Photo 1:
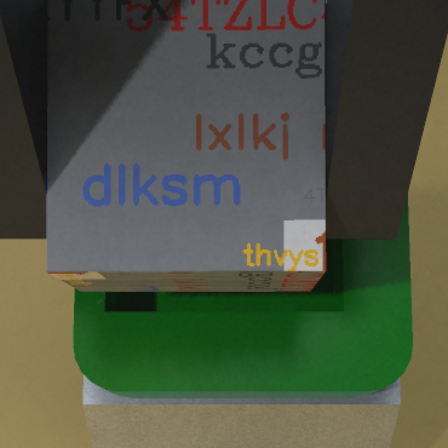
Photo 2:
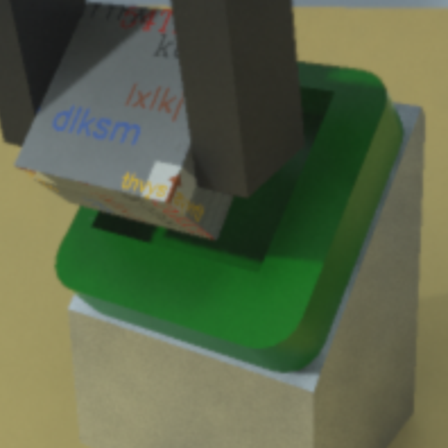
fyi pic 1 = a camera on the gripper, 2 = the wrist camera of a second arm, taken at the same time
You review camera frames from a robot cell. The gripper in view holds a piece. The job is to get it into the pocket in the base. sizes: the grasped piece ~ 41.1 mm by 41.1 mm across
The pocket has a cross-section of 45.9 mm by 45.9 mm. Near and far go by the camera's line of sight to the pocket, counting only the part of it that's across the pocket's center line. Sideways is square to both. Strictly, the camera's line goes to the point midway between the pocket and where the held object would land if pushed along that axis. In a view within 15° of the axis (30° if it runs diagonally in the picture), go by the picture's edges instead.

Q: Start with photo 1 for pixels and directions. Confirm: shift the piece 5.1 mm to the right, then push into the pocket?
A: No. Swing the piece's back end 6.0° further from the camera, pivoting on its leading end. Then make that move, and guide it straight in.
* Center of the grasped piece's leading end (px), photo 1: (195, 178)
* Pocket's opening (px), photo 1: (224, 196)
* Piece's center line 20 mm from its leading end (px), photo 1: (186, 135)
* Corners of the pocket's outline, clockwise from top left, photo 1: (109, 86), (339, 86), (344, 311), (104, 311)
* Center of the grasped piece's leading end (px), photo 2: (173, 136)
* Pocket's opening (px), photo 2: (210, 160)
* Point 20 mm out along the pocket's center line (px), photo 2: (173, 114)
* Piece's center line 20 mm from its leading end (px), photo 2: (127, 96)
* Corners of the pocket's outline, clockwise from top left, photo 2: (171, 67), (335, 91), (258, 273), (90, 227)
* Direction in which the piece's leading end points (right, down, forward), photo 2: [0.45, 0.43, 0.78]
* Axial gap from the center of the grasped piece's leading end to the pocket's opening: 10.0 mm
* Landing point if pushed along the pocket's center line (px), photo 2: (191, 158)
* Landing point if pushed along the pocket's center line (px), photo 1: (198, 199)
